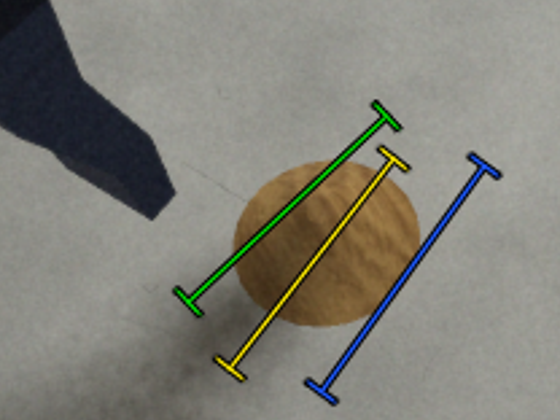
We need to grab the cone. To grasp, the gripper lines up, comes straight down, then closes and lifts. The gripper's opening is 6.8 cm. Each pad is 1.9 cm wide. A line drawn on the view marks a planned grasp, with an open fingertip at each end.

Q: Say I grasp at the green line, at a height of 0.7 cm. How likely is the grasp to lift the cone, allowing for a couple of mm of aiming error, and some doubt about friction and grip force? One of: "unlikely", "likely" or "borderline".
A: unlikely
